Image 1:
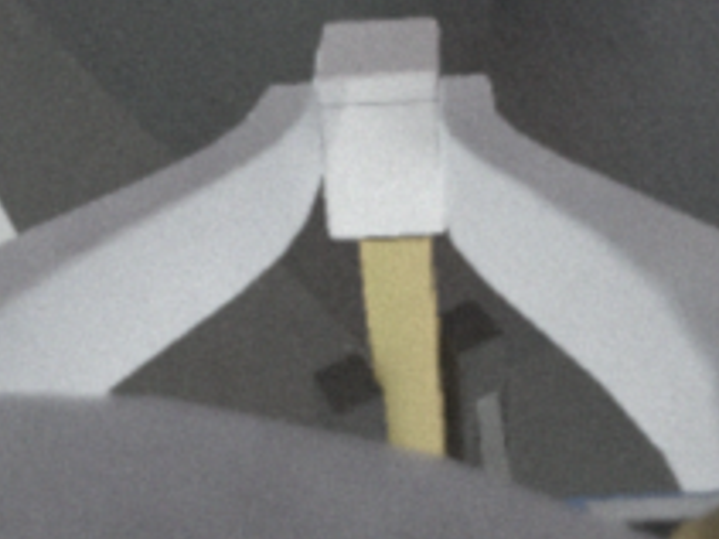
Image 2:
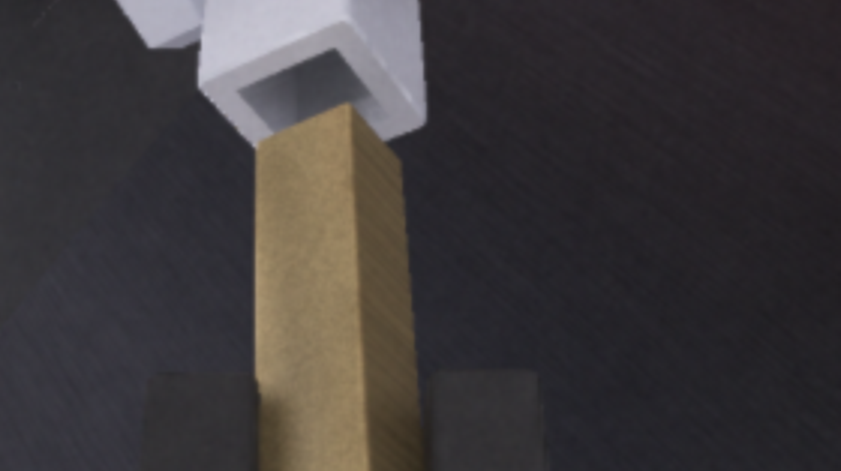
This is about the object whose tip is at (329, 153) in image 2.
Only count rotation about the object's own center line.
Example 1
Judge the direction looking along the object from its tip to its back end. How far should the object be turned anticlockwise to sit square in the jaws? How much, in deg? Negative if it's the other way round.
30
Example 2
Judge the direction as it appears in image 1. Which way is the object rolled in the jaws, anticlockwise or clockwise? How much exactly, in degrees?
30° clockwise
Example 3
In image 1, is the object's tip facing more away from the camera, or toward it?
Toward
